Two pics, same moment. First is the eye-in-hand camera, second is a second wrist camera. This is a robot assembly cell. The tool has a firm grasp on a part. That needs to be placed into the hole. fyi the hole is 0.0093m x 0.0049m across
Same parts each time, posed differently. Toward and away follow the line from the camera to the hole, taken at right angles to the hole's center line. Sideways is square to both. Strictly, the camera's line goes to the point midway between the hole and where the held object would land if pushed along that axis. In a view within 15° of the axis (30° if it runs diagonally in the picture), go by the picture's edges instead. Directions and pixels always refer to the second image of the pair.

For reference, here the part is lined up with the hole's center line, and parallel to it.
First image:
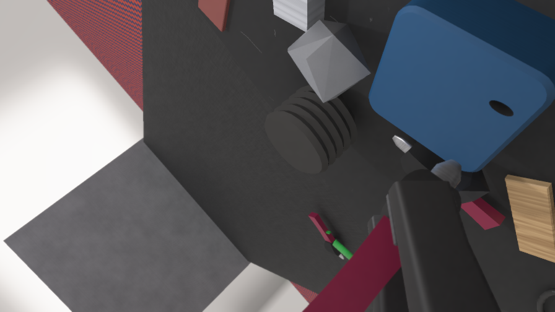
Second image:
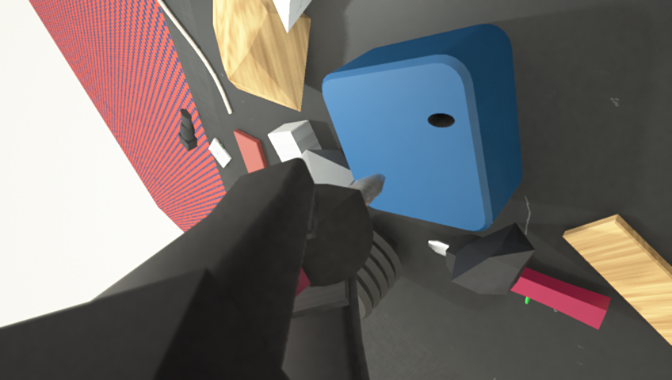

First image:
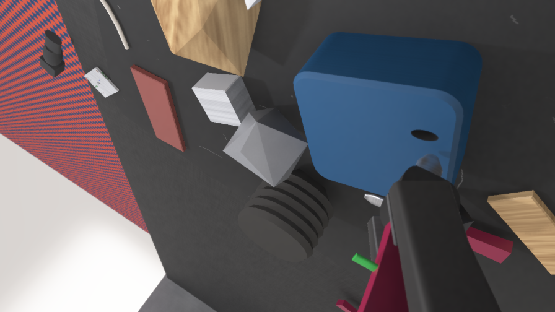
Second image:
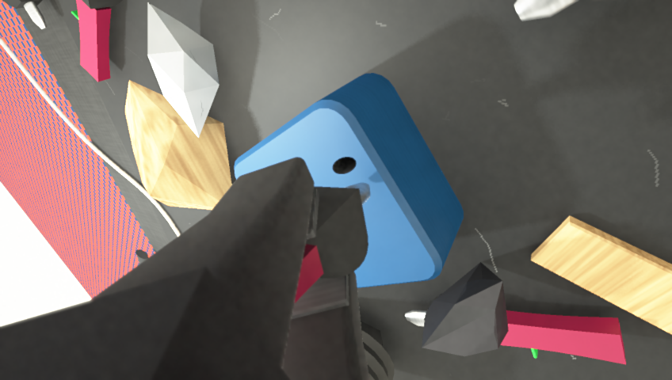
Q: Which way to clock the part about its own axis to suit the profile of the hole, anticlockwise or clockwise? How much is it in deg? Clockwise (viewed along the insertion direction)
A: Anticlockwise, 23 degrees
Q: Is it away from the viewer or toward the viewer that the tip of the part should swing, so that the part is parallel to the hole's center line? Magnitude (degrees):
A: Toward, 5 degrees
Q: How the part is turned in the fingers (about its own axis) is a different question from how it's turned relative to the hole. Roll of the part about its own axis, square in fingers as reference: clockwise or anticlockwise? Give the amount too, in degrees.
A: Clockwise, 5 degrees
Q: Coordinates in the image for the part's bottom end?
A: (363, 185)
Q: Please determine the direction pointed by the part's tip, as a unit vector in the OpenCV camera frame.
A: [0.49, -0.45, 0.75]

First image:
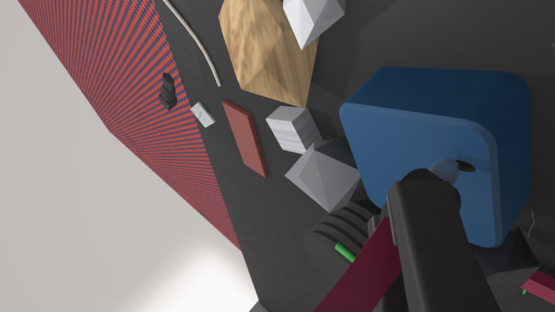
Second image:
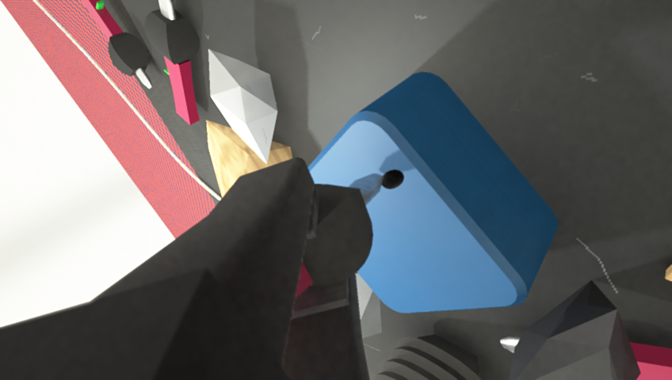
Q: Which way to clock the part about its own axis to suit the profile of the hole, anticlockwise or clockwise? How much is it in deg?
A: Anticlockwise, 32 degrees
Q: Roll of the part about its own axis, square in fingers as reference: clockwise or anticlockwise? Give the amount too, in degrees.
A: 0 degrees
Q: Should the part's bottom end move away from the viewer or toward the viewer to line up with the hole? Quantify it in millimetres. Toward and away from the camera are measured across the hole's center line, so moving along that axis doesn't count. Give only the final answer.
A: Toward, 1.5 mm
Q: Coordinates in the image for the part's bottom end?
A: (376, 176)
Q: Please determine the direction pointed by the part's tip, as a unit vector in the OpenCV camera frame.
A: [0.63, -0.56, 0.54]

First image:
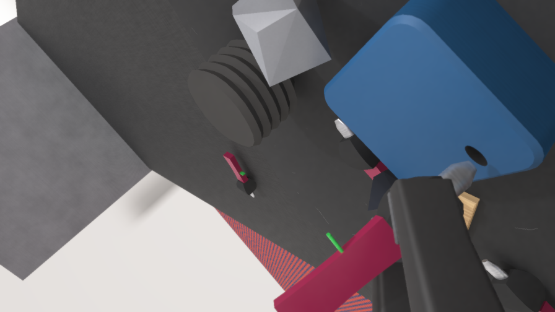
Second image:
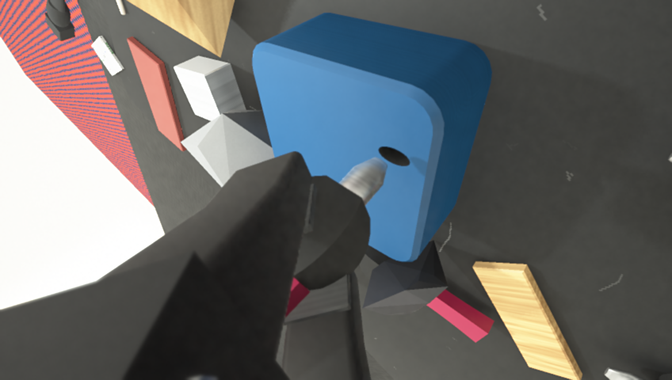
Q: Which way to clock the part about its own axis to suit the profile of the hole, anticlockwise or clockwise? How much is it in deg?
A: Clockwise, 1 degree
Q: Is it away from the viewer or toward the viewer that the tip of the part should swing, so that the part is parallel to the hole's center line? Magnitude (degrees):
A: Away, 17 degrees
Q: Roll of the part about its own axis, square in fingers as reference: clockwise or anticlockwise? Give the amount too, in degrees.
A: Clockwise, 22 degrees
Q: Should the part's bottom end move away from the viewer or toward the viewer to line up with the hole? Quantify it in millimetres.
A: Away, 1.7 mm
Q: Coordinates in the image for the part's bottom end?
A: (380, 161)
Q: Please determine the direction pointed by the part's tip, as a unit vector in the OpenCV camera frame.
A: [0.65, -0.72, 0.24]
